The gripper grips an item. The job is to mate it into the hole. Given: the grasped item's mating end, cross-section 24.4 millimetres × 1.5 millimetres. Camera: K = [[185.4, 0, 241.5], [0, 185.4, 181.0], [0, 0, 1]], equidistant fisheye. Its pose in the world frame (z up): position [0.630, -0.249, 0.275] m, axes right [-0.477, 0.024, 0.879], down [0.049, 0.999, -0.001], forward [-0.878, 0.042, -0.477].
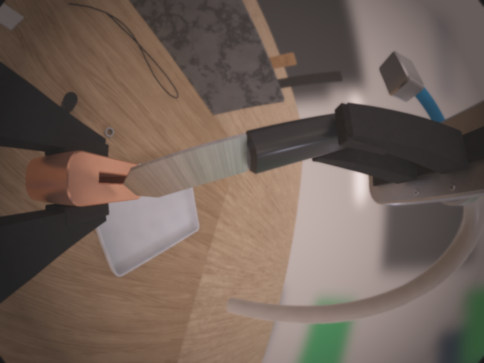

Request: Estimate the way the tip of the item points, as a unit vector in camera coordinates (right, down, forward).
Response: [-0.95, 0.28, -0.11]
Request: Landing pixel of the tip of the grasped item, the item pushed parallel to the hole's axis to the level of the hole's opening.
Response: (120, 189)
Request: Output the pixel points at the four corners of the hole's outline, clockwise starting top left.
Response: (99, 172), (133, 176), (133, 184), (99, 182)
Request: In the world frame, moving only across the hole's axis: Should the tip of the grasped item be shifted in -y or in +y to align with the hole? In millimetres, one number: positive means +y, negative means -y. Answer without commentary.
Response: -5
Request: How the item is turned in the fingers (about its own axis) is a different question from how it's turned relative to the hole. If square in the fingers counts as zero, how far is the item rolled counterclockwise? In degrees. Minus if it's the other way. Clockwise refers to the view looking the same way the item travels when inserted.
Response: -20
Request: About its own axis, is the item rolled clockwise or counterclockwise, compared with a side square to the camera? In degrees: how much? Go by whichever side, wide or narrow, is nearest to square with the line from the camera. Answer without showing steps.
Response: 35° clockwise
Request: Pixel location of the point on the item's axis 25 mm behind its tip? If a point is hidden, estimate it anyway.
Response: (183, 172)
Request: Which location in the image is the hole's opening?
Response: (118, 178)
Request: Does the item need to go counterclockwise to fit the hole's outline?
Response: Yes
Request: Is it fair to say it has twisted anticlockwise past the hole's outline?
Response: No
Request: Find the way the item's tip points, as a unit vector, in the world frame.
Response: [0.56, 0.25, -0.79]
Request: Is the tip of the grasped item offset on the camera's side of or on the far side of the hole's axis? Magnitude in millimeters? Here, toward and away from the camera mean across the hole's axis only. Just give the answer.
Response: 1 mm to the far side
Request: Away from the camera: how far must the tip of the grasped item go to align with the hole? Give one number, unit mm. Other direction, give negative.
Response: -1
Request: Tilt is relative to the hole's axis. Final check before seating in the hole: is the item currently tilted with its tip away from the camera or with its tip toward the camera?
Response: It is tilted with its tip 3° toward the camera.
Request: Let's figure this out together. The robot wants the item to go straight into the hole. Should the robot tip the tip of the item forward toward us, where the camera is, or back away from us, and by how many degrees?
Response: Back away from us, 3 degrees.
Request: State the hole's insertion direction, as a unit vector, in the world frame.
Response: [0.52, -0.02, -0.86]
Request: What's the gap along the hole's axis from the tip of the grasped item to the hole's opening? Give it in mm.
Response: 5 mm
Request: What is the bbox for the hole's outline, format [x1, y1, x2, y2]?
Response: [99, 172, 133, 184]
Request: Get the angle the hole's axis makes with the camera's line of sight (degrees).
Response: 55
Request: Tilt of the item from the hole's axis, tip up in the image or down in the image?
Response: down
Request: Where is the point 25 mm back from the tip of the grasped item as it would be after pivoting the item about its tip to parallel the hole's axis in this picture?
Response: (184, 190)
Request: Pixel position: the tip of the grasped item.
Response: (130, 189)
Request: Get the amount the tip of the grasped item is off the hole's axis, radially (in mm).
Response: 5
